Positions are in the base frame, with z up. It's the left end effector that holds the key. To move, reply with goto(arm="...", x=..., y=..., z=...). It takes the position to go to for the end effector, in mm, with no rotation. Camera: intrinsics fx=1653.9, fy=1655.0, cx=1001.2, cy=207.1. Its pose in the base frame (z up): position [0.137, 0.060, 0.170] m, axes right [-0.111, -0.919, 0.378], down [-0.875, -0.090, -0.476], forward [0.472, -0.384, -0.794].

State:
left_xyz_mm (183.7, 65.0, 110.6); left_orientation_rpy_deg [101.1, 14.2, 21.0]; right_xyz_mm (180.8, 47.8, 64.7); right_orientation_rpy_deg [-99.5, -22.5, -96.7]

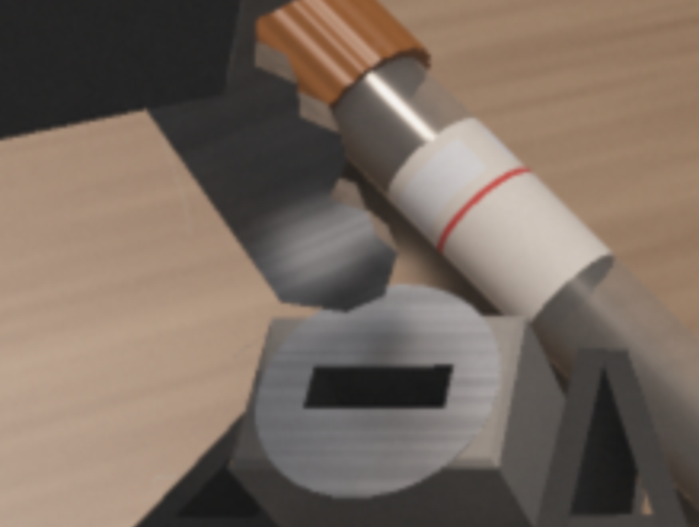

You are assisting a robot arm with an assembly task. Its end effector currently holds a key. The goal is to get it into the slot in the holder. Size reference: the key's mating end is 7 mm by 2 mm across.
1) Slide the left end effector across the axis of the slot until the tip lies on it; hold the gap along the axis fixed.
goto(arm="left", x=179.4, y=64.7, z=111.2)
